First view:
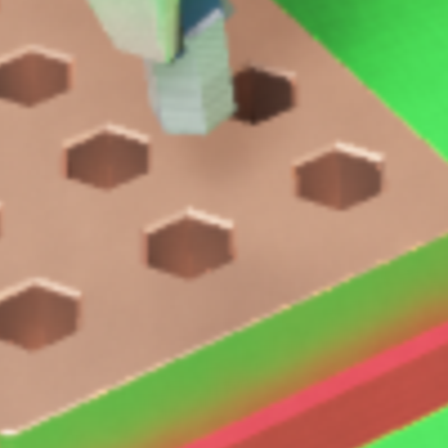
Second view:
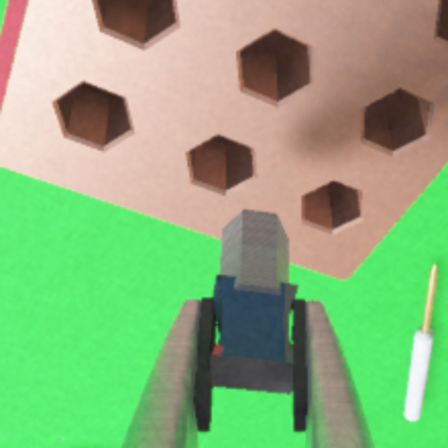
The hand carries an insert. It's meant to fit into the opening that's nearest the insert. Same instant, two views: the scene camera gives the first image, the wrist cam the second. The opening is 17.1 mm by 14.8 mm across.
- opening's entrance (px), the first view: (188, 244)
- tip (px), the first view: (192, 110)
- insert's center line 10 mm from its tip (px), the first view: (186, 67)
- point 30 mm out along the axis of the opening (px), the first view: (176, 114)
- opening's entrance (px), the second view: (222, 166)
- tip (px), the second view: (255, 231)
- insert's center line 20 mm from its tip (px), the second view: (254, 299)
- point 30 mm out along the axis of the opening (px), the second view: (221, 257)
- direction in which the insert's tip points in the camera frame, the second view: [-0.01, -0.81, 0.58]
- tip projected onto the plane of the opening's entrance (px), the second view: (253, 159)
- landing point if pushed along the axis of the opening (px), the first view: (202, 215)
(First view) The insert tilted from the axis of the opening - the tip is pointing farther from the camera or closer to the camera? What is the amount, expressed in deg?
1° farther
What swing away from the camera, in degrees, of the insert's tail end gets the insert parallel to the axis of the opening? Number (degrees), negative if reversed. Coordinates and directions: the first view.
1
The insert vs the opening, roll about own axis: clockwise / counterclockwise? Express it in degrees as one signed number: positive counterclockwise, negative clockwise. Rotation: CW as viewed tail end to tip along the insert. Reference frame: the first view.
17
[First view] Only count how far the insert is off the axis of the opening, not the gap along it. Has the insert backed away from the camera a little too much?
Yes
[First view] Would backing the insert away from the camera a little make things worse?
Yes
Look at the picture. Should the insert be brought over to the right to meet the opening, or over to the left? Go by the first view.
left
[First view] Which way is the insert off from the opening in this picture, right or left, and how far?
Right, 3 mm
